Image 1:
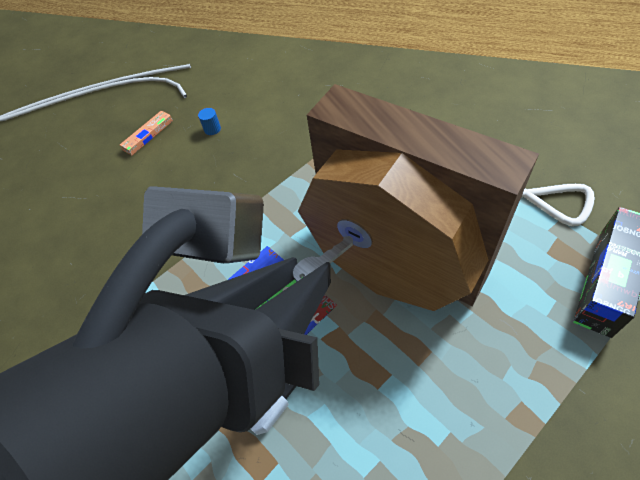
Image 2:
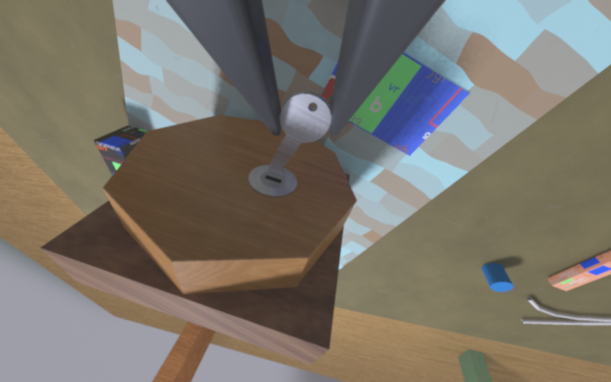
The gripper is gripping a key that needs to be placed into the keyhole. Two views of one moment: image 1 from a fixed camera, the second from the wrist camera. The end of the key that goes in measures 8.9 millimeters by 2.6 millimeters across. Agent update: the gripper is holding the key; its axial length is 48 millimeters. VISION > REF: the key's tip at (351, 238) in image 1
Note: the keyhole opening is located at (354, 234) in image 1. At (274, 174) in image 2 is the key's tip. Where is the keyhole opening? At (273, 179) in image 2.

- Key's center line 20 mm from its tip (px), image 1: (329, 255)
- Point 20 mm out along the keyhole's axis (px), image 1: (338, 255)
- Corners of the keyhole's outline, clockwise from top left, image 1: (348, 230), (360, 236), (360, 238), (348, 233)
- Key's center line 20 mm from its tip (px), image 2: (289, 147)
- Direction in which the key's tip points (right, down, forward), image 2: [-0.47, 0.62, 0.63]
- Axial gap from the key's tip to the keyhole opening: 4 mm
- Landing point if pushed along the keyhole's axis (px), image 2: (273, 179)
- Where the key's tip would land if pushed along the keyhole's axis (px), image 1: (354, 234)
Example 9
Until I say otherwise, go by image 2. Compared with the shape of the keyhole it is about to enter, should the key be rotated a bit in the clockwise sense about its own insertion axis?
Yes
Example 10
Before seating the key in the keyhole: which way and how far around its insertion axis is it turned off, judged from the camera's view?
counterclockwise 13°
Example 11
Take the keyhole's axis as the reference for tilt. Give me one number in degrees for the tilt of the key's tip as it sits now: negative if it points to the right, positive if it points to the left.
+15°
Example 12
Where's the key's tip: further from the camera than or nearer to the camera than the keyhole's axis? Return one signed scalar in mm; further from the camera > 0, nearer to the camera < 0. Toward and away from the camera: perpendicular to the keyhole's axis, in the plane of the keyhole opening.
0
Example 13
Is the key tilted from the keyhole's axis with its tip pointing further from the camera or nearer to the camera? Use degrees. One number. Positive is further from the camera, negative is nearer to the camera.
+4
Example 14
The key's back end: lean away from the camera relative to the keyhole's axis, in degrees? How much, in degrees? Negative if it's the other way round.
-4
